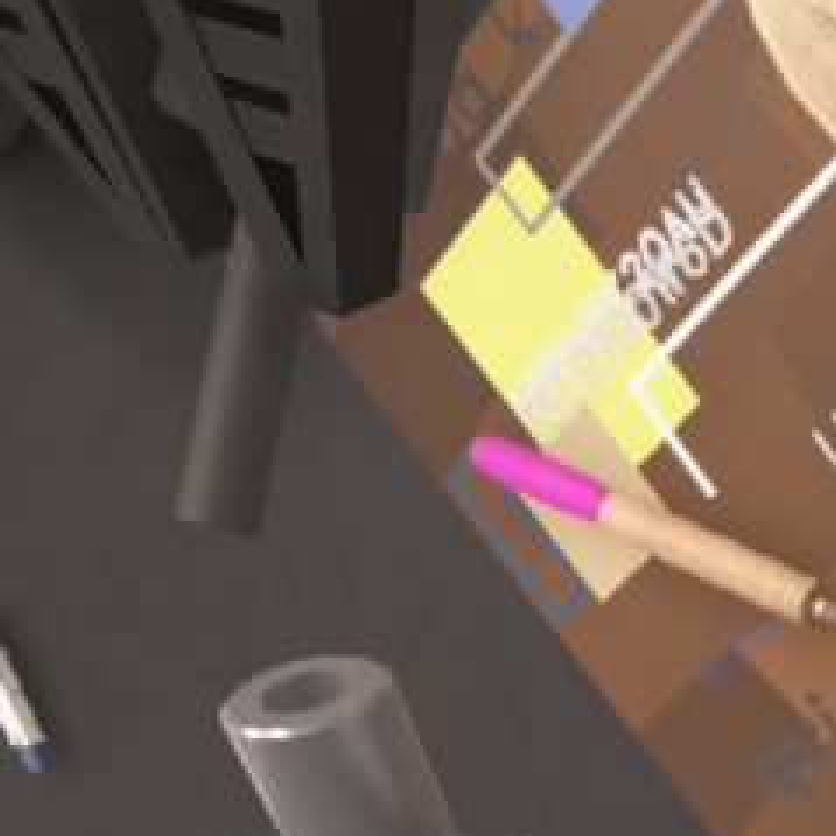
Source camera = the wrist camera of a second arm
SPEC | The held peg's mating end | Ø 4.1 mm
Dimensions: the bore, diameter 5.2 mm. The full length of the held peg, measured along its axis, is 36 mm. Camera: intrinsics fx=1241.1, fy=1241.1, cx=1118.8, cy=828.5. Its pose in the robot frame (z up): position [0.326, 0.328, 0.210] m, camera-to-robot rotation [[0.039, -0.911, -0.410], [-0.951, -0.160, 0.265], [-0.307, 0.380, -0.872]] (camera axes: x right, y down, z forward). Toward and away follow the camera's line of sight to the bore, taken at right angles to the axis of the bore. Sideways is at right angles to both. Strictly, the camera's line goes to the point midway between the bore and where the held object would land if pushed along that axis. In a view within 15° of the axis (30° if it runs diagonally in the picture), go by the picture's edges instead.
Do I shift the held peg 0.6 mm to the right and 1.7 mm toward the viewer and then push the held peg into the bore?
No. Tilt the held peg's rear end 32° to the left and 19° toward the viewer, pivoting on its tip. Then make that move, and guide it straight in.

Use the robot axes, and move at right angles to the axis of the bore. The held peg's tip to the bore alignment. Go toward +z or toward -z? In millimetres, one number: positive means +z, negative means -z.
0.5

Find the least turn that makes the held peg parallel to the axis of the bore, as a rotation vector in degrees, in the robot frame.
[-3, -36, 4]

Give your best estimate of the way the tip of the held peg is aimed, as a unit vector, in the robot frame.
[-0.92, 0.11, 0.38]

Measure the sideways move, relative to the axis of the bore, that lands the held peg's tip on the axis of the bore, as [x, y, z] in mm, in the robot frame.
[-0.2, -1.7, 0.5]

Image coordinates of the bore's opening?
[306, 690]

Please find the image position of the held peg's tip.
[218, 528]

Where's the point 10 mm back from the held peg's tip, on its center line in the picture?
[253, 360]

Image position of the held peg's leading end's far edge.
[210, 525]

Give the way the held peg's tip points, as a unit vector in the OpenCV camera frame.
[-0.26, 0.96, 0.07]

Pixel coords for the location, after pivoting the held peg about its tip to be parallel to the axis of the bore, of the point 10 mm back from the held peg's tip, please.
[136, 355]

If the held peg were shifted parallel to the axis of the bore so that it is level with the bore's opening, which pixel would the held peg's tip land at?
[291, 682]

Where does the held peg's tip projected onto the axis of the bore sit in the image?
[233, 535]
